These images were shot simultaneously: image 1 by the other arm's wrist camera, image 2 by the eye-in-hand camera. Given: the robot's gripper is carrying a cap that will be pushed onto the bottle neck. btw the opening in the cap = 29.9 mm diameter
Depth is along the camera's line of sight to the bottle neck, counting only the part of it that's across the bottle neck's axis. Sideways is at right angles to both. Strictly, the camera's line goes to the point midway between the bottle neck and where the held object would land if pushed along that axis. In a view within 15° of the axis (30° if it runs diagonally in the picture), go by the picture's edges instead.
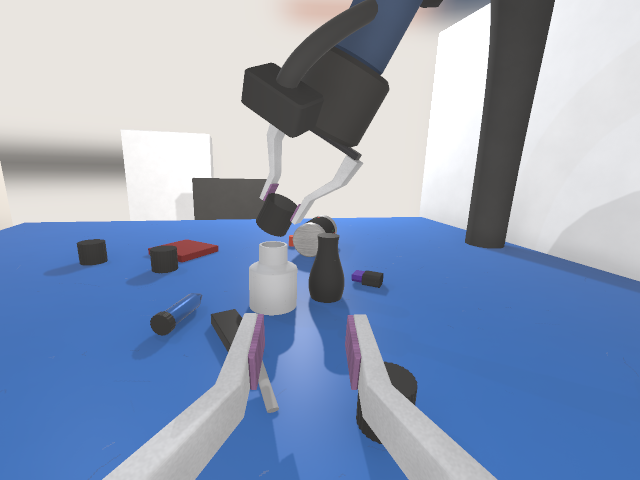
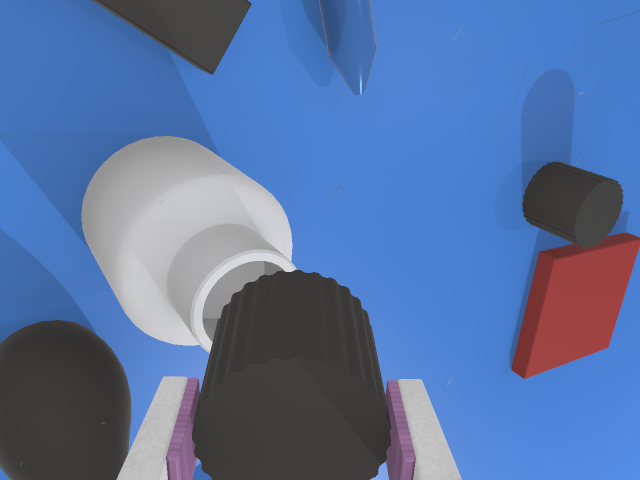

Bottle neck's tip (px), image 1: [273, 244]
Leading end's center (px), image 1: [271, 226]
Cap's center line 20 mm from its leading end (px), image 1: [279, 210]
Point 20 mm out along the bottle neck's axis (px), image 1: [273, 225]
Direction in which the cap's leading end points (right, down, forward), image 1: [-0.47, 0.78, 0.40]
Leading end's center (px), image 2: [294, 339]
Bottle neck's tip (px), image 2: [250, 306]
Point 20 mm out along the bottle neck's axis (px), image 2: [289, 349]
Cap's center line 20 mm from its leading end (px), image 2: [293, 400]
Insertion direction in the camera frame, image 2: [-0.51, -0.37, 0.78]
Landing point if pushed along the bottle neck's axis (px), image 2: [257, 300]
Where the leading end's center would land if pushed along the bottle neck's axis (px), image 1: [271, 244]
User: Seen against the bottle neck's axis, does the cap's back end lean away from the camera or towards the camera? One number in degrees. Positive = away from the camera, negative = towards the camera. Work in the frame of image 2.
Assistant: -18.0
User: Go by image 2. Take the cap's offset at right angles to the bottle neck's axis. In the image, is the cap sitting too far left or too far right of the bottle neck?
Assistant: Right
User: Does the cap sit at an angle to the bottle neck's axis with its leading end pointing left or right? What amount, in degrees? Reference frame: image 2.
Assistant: 23.3 deg right
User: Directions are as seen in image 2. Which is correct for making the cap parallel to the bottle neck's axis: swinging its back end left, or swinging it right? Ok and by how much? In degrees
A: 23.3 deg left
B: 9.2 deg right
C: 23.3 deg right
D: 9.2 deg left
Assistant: C
